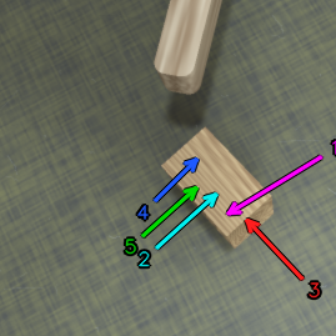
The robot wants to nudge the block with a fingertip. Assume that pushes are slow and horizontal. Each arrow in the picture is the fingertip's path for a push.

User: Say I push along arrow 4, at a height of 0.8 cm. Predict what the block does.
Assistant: It slides, and turns clockwise by about 35° (seen from above).
